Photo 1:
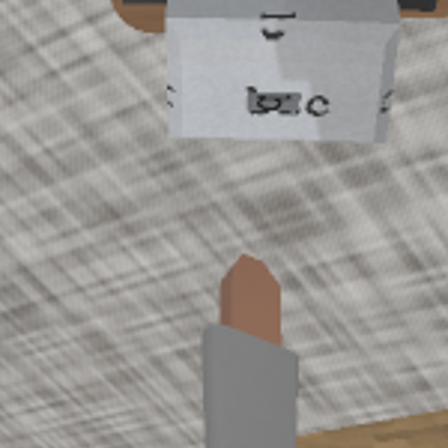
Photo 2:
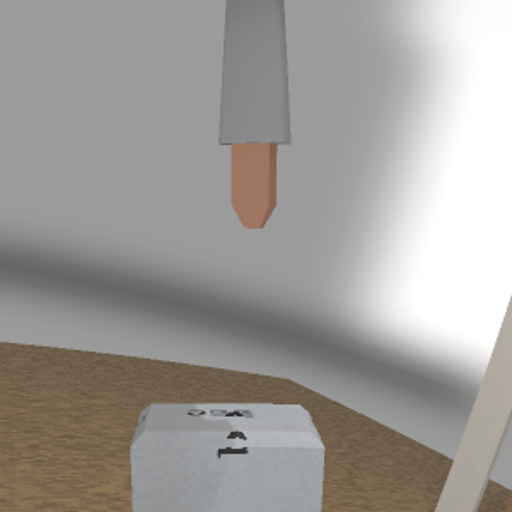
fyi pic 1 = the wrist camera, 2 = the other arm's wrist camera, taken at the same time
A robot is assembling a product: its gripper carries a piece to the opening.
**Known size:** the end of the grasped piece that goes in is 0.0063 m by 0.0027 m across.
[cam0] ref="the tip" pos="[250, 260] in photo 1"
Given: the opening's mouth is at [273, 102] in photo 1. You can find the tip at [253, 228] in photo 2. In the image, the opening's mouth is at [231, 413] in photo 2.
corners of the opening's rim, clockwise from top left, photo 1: [248, 92], [300, 93], [298, 111], [247, 110]
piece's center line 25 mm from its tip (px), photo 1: [250, 432]
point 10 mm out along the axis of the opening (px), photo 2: [232, 354]
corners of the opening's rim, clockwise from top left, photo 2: [211, 411], [251, 411], [252, 416], [211, 416]
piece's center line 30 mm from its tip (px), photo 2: [254, 41]
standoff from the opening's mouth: 0.0304 m
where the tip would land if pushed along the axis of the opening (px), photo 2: [250, 415]
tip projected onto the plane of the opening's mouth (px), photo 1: [249, 94]

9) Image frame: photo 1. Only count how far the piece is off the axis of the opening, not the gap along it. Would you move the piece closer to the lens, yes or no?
No

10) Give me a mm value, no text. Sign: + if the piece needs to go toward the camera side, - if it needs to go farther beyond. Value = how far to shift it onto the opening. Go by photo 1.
-1.3

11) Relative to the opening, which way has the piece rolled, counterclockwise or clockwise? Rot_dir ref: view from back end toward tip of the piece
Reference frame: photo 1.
clockwise

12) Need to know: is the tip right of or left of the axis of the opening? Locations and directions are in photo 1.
left

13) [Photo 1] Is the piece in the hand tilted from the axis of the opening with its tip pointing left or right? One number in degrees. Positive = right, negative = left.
0

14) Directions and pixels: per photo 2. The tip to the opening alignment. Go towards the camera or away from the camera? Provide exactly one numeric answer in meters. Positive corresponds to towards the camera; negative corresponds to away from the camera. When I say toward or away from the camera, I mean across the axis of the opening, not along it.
-0.0011

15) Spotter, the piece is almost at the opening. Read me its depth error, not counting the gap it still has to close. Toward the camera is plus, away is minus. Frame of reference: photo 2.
+1.1 mm
